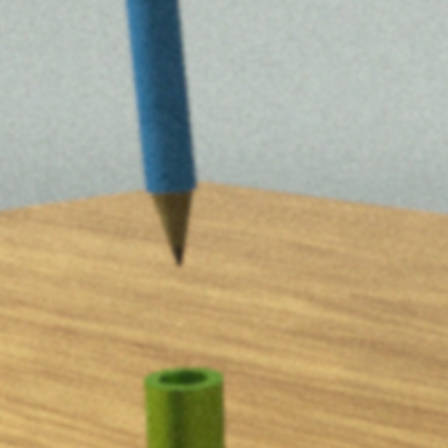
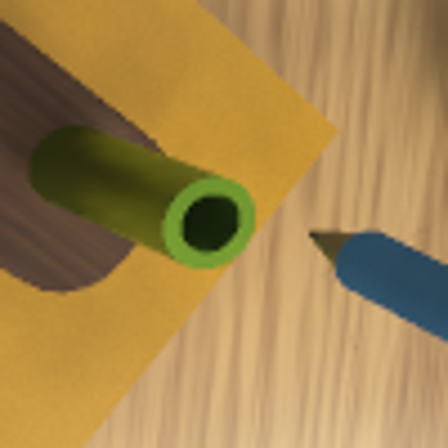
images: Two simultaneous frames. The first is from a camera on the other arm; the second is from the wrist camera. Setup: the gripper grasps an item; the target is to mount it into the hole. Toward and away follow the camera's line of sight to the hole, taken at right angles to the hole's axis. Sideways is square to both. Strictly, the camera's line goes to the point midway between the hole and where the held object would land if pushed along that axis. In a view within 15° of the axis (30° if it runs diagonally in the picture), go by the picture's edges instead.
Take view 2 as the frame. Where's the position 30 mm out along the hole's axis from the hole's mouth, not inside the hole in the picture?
(307, 263)

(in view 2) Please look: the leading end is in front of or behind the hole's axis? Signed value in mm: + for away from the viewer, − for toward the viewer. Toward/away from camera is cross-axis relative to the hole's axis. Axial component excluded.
2

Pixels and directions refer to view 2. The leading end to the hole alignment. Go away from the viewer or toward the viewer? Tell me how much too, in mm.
Toward, 2 mm

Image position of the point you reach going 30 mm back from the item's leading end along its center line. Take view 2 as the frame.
(423, 290)

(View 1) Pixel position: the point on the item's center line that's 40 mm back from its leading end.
(157, 56)

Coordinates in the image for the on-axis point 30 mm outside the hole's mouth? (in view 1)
(178, 233)

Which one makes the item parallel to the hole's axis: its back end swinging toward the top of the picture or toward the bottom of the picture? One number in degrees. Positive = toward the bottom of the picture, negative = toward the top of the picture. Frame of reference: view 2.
-4

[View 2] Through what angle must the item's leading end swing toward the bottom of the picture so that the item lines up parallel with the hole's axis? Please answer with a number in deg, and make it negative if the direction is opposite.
4

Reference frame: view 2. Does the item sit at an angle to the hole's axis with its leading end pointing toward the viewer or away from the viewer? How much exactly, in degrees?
Toward, 2°

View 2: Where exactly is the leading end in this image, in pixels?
(310, 232)

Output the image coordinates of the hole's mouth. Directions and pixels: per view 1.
(183, 378)

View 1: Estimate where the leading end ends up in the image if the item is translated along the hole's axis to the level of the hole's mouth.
(184, 385)

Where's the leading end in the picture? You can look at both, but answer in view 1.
(179, 265)

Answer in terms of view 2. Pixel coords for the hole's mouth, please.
(211, 223)

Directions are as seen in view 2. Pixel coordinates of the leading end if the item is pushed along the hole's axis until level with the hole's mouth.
(232, 202)
